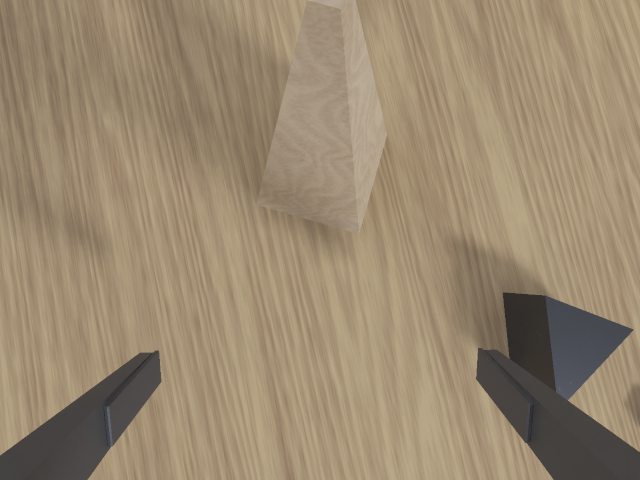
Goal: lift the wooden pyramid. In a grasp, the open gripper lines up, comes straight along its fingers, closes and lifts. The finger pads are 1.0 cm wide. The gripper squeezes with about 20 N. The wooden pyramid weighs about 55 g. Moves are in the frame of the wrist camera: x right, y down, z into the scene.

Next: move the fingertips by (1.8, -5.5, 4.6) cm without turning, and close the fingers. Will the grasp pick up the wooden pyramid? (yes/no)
yes
